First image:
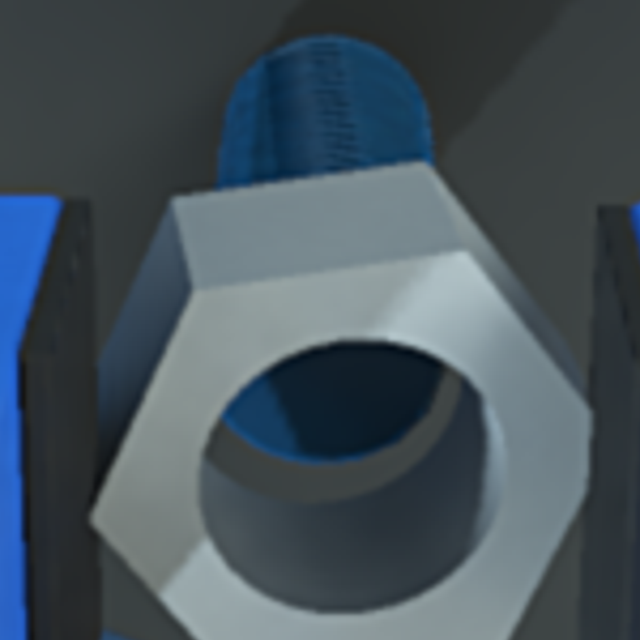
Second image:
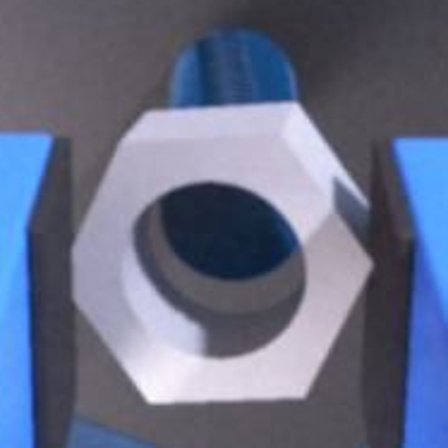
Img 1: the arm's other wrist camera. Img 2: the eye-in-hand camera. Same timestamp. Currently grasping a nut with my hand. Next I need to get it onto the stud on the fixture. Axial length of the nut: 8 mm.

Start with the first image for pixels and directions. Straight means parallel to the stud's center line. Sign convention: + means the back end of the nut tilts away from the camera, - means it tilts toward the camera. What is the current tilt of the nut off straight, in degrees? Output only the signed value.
+4

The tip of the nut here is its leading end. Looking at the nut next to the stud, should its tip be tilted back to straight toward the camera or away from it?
Its tip should be tilted back away from the camera.

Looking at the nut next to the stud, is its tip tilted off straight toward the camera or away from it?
Its tip is tilted off toward the camera.

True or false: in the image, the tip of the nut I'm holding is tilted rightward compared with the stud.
False

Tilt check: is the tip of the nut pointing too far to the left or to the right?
left
